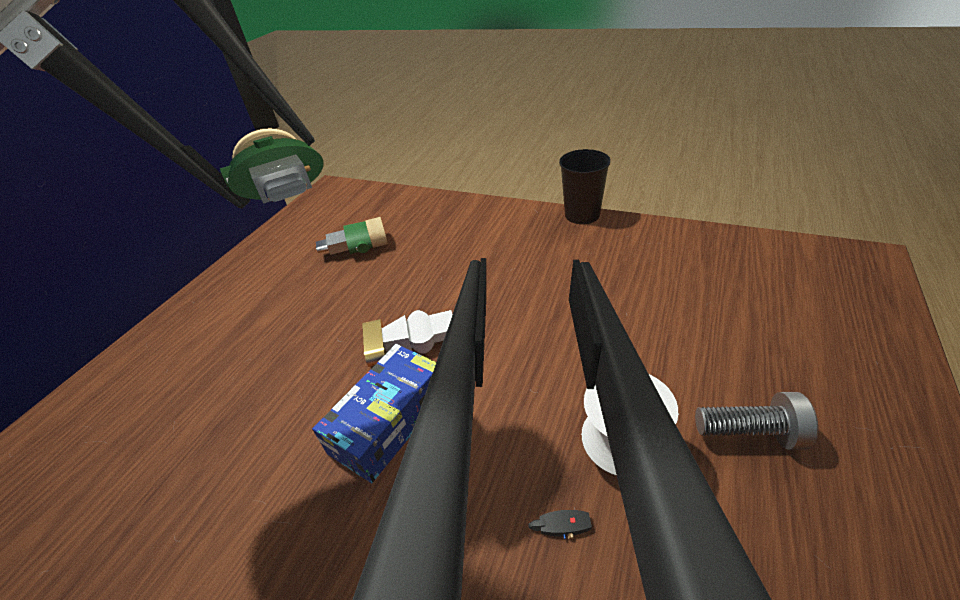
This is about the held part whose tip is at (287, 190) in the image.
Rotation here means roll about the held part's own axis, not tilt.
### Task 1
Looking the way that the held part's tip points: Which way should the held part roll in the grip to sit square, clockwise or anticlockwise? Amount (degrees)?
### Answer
Clockwise, 26°
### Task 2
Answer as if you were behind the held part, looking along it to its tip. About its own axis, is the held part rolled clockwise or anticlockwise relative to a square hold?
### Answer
Anticlockwise
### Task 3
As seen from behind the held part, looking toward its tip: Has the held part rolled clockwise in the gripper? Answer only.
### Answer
No
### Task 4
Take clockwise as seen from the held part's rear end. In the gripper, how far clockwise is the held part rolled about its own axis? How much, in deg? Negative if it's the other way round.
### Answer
-26
